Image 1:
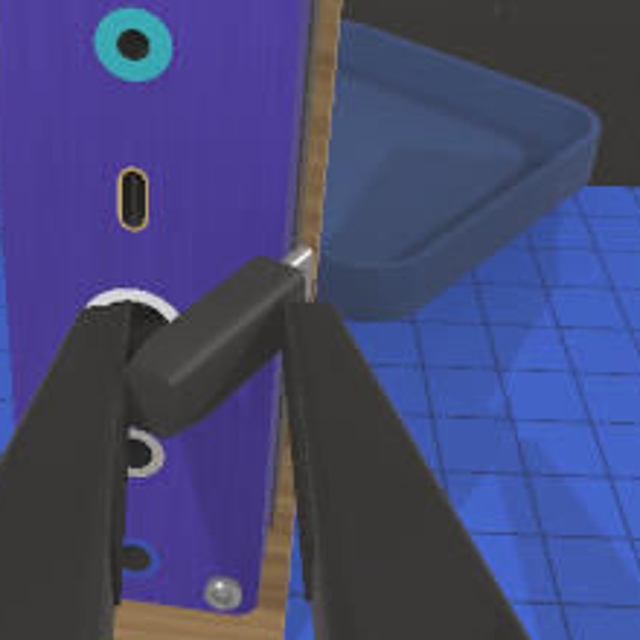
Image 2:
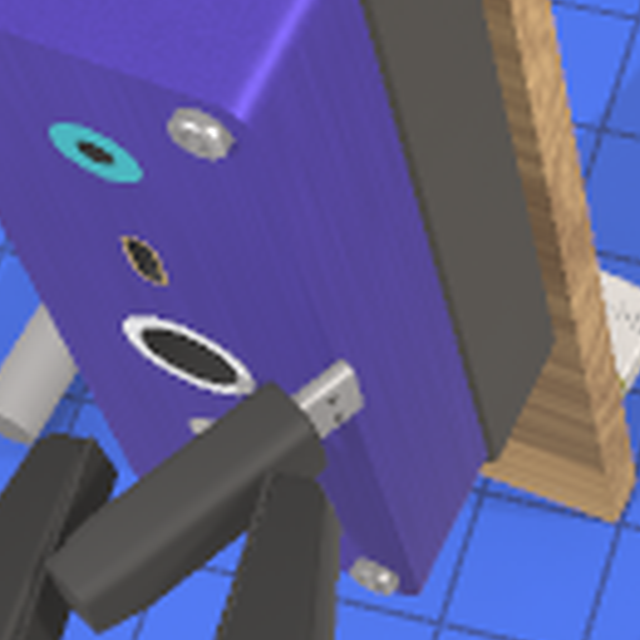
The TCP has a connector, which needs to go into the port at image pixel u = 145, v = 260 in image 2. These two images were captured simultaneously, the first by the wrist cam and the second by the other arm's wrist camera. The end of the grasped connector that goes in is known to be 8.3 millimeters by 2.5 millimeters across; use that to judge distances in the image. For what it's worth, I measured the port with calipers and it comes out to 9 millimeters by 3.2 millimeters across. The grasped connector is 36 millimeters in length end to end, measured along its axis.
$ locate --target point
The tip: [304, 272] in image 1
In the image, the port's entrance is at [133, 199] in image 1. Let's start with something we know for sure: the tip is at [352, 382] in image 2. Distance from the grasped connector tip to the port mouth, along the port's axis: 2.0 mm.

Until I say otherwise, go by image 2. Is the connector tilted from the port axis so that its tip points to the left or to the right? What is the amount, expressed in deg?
24° right
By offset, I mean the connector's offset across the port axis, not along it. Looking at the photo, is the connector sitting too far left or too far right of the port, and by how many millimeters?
Too far right, 24.8 mm
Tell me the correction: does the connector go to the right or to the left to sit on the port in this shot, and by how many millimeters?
To the left, 24.8 millimeters
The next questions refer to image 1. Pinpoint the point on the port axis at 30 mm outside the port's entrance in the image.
[81, 332]
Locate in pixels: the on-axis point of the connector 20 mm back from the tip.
[224, 339]
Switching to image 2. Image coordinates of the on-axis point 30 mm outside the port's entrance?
[5, 509]
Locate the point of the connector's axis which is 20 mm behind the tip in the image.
[199, 500]
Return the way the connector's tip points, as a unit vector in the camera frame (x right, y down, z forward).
[0.73, -0.58, 0.35]
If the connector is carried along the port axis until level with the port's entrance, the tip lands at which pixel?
[361, 365]
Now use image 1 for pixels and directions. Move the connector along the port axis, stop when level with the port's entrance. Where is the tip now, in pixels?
[306, 263]
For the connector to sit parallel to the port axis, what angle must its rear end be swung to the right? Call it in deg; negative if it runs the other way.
+25
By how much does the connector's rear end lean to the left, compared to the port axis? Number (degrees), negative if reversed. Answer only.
+25
